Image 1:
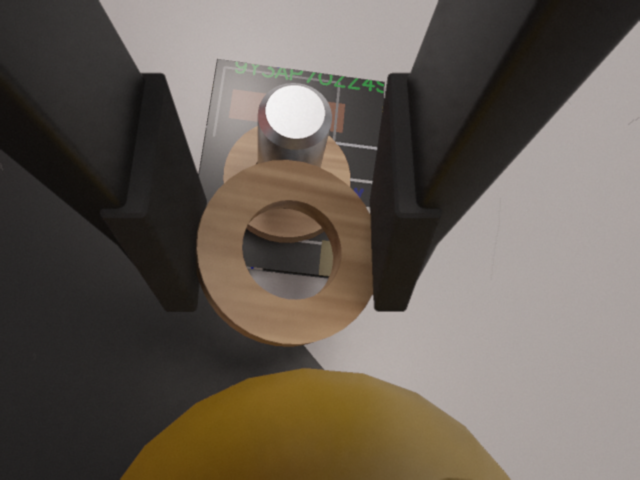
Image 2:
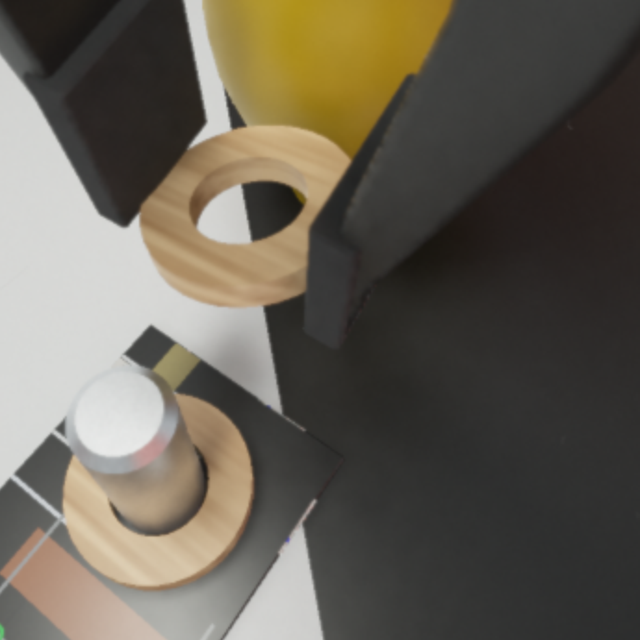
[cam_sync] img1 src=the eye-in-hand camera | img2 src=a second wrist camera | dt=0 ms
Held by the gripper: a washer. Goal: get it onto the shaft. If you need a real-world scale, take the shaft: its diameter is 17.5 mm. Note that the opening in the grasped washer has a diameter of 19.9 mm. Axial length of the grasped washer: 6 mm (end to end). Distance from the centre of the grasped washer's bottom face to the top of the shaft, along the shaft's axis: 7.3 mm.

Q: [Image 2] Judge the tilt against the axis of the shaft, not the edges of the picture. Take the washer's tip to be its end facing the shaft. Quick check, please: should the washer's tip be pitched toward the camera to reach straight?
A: No

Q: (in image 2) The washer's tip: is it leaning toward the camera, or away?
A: toward

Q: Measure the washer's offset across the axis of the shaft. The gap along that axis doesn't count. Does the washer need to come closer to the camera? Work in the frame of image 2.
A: Yes.

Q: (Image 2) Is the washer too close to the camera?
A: No.

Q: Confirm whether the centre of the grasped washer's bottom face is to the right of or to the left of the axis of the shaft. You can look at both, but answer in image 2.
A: right

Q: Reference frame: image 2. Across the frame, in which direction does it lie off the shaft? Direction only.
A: right
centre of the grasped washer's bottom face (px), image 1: [286, 255]
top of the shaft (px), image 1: [295, 111]
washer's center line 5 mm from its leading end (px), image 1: [292, 249]
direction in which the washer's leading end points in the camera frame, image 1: [-0.29, 0.23, 0.93]
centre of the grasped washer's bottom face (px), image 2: [254, 221]
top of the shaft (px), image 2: [119, 412]
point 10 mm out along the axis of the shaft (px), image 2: [105, 387]
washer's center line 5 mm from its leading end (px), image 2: [248, 200]
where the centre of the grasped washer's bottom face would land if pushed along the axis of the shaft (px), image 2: [256, 244]
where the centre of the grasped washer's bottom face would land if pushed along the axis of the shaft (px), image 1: [284, 265]
